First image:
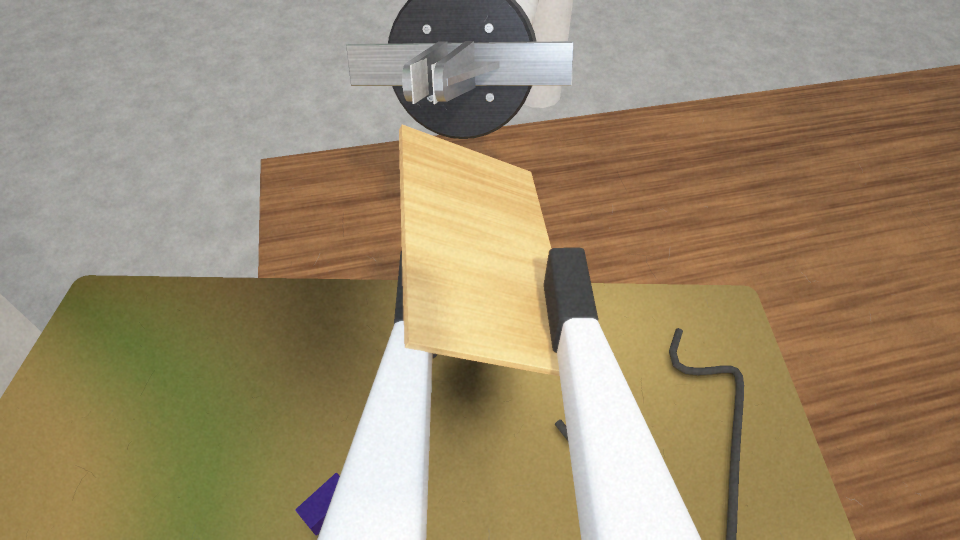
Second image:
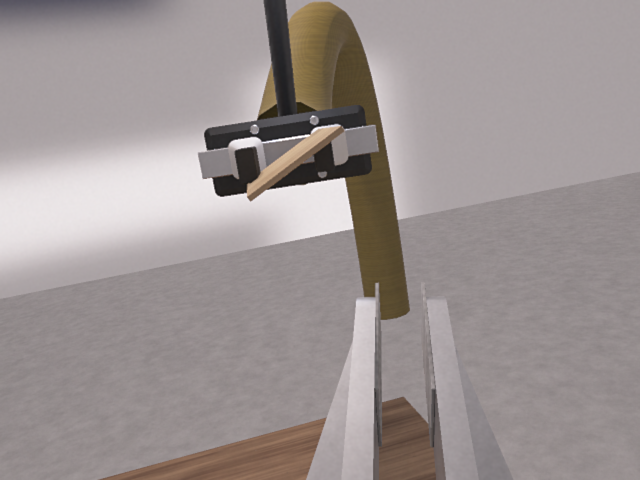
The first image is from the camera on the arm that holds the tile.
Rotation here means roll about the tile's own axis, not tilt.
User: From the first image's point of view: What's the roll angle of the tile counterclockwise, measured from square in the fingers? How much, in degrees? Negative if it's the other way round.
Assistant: -27.6
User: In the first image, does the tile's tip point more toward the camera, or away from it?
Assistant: away
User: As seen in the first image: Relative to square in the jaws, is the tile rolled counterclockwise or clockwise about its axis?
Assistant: clockwise
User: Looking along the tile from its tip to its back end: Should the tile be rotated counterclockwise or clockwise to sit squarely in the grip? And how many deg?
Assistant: clockwise, 27.6 deg
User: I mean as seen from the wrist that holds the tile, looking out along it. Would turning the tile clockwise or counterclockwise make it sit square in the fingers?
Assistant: counterclockwise
